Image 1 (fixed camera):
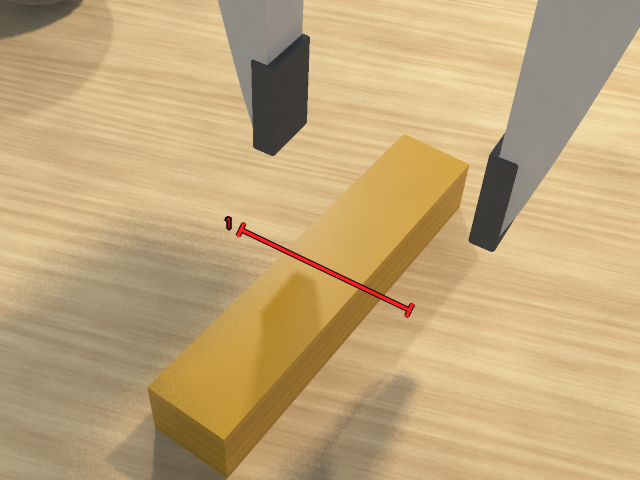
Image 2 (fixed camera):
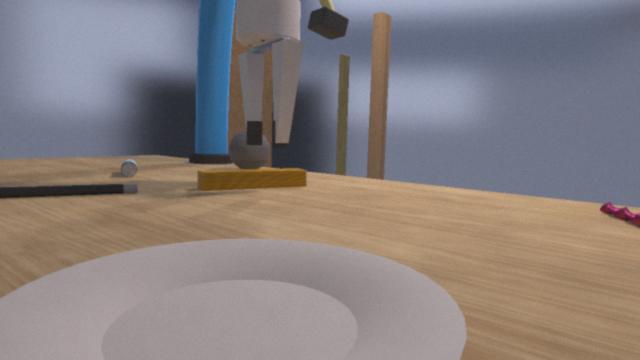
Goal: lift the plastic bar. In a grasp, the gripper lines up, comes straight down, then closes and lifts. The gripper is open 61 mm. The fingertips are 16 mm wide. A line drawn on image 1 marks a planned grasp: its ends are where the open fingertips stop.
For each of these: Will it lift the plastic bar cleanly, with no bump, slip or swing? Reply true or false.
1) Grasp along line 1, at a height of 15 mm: true
